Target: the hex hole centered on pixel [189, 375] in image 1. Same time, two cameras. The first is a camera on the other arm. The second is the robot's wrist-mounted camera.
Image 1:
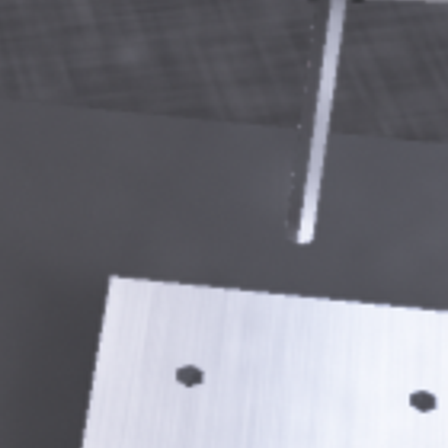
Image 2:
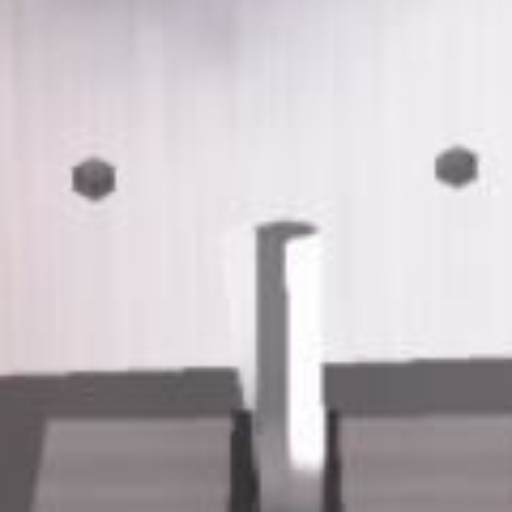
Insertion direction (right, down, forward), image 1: [-0.03, 0.65, 0.76]
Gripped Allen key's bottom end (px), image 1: (298, 235)
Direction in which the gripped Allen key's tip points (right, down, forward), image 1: [-0.04, 0.69, 0.72]
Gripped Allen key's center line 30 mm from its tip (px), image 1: (329, 11)
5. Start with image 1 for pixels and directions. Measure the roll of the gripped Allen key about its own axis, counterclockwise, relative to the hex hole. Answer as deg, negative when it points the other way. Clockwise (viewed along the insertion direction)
0
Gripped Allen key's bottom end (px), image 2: (246, 245)
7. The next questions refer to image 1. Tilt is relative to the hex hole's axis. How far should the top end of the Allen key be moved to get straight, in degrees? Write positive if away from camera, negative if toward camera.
-3°
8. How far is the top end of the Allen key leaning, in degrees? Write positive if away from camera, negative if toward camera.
+3°
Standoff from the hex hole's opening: 2.2 cm
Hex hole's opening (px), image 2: (94, 178)
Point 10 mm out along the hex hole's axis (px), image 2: (91, 226)
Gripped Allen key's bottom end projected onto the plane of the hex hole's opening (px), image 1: (280, 367)
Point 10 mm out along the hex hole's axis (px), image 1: (194, 317)
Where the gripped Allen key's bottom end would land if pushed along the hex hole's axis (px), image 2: (233, 138)
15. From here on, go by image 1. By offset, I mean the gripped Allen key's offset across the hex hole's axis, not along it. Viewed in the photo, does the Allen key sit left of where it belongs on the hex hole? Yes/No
No
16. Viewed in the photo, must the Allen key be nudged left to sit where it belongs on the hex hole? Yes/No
Yes
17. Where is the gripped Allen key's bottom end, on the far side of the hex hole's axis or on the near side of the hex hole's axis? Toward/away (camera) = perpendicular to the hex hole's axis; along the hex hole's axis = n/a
Far side
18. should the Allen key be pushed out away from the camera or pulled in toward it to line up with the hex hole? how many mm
pulled in toward the camera, 3 mm
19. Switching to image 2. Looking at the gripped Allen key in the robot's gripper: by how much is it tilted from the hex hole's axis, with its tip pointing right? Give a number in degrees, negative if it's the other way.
0
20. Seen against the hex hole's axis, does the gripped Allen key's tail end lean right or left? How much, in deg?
0°
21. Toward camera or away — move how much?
3 mm away from the camera.
